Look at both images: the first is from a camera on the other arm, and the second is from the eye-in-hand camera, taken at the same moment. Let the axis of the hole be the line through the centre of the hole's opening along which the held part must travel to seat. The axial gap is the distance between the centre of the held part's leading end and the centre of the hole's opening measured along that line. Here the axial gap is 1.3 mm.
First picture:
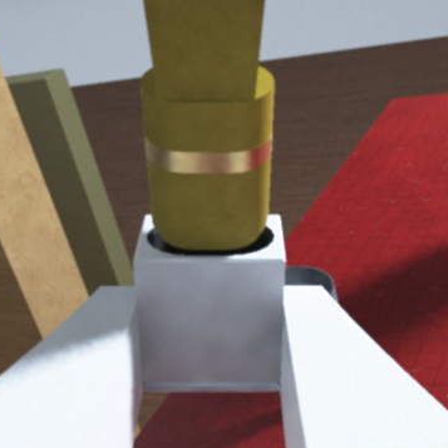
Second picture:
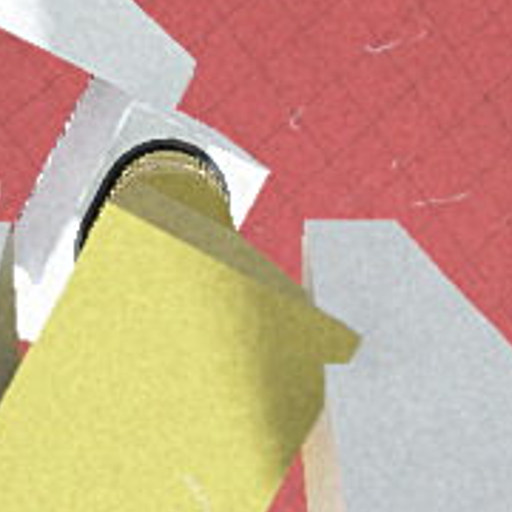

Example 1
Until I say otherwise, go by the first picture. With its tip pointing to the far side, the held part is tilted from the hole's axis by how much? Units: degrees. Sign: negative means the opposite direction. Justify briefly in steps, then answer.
If it were straight, the held part would be seen about 66° from end-on
It's seen about 54° from end-on
Its back end leans 66 - 54 = 12° to the near side, so its tip points to the far side
Answer: 12

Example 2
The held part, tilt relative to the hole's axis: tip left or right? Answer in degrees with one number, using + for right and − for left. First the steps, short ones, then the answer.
Tip at (209, 227)
30 mm back along its center line: (206, 41)
If it were straight, that would be at (206, 27)
The difference has a component of 0.0 px left
At about 7.42 px/mm, that's 0.0 / 7.42 = 0.0 mm
Its back end leans asin(0.0 / 30) = 0° that way
Answer: 0

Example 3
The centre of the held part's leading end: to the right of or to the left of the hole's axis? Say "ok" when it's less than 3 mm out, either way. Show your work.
Tip at (209, 227), hole at (210, 235)
Gap along the axis ≈ 1.3 mm
Pushed straight in, it lands at (210, 235)
Its miss has a component of 0.6 px left
Scale that way ≈ 6.25 px/mm
Offset = 0.6 / 6.25 = 0.1 mm
Answer: ok

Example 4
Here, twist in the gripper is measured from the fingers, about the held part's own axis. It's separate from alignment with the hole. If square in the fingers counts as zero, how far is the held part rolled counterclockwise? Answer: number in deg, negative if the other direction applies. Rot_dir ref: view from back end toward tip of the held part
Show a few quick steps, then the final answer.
Across its tip, its midline runs from (159, 227) to (260, 228)
Square in the fingers, that would run from (164, 242) to (253, 213)
So it's rolled about 29° clockwise
Answer: -29

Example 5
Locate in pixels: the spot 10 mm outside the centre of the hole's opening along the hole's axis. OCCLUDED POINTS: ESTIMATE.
(209, 175)

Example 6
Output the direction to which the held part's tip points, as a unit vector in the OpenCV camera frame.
[-0.01, 0.71, 0.70]

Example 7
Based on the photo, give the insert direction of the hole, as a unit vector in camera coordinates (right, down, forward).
[0.00, 0.85, 0.53]

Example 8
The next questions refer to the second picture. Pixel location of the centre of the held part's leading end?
(155, 231)

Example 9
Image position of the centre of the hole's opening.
(152, 228)

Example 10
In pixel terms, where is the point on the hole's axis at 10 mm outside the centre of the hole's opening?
(170, 250)

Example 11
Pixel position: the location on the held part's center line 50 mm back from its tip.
(155, 316)

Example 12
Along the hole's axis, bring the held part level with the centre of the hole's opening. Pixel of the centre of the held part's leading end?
(153, 228)

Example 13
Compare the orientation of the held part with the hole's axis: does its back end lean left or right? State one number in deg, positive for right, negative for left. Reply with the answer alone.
-11
